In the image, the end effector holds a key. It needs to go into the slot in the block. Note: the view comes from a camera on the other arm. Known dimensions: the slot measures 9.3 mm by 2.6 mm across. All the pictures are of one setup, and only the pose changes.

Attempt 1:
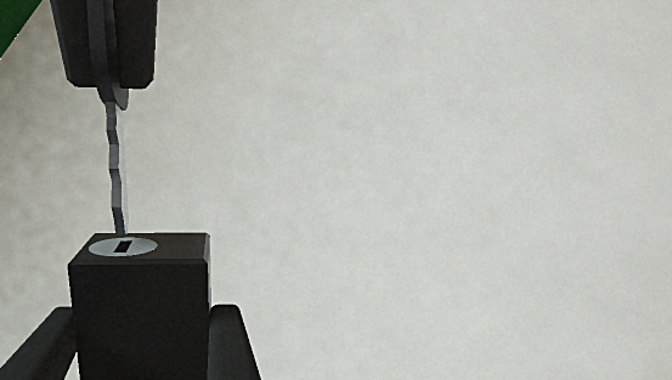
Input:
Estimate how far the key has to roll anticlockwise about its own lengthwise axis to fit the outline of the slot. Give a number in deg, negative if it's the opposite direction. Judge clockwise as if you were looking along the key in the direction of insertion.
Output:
0
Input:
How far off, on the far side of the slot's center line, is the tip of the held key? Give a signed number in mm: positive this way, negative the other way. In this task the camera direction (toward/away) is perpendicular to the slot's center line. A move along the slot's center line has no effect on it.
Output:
+2
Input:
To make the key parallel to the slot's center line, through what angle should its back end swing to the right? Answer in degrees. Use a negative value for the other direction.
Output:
-1
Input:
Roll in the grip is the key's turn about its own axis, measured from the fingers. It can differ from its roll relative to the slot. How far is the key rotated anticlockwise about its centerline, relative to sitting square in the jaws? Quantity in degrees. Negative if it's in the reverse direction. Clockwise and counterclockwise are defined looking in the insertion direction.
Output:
-1
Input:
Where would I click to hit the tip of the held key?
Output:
[121, 233]
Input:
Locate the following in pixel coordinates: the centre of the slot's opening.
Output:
[123, 246]
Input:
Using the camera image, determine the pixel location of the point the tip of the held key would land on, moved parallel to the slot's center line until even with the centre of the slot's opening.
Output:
[122, 244]
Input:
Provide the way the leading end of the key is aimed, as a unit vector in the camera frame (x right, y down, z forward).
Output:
[0.04, 1.00, 0.08]

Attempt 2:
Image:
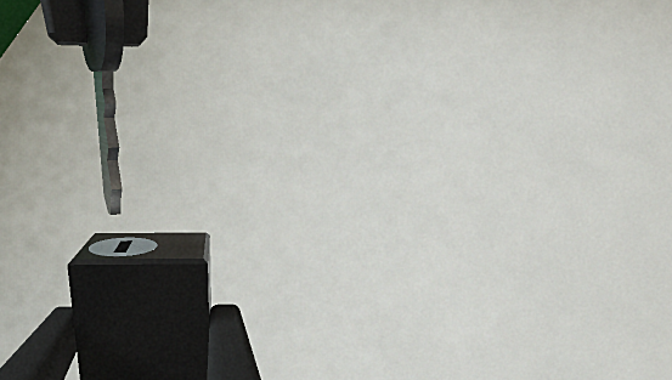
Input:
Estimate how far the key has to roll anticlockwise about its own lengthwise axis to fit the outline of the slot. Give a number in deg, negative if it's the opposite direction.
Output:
-23
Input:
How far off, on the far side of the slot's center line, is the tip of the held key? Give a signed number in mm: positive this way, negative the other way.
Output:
-4
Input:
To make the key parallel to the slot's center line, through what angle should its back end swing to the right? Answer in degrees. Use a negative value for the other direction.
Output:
0
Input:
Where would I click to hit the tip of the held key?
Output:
[114, 213]
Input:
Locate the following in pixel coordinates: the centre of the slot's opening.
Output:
[123, 246]
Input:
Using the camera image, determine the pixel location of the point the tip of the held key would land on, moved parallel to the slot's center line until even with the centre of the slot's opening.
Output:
[117, 252]
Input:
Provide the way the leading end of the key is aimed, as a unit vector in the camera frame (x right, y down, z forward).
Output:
[-0.01, 0.94, 0.33]
